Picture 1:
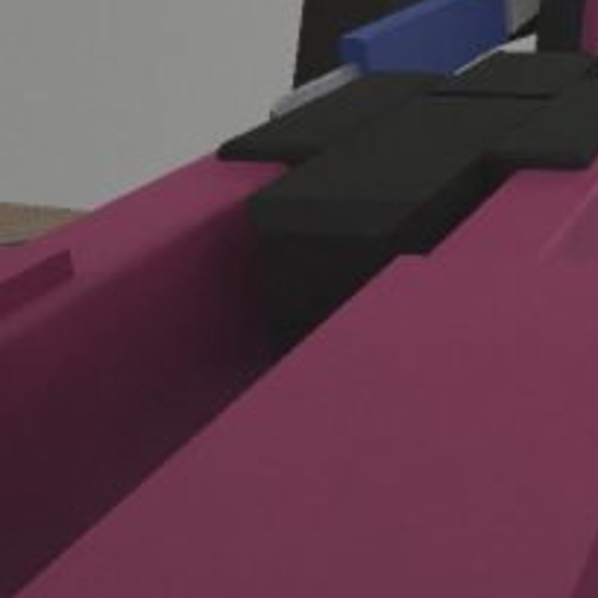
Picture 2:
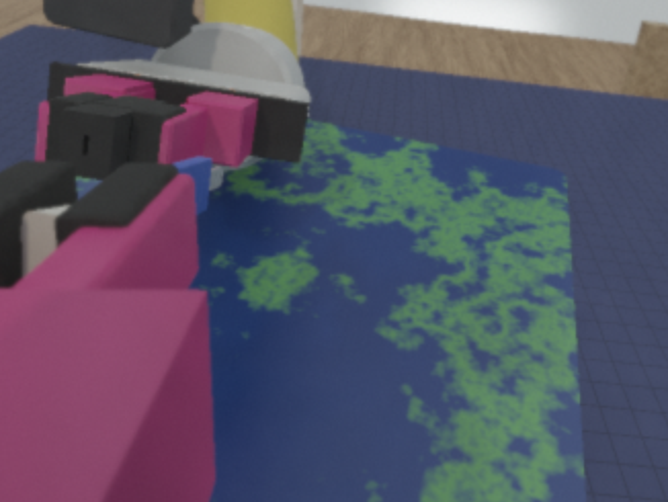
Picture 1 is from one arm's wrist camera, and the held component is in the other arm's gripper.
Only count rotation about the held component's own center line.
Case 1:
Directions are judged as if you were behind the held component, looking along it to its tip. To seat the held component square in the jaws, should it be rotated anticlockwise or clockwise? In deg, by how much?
anticlockwise, 6 degrees

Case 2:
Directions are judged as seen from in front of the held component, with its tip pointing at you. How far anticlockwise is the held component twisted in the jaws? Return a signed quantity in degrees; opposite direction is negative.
6
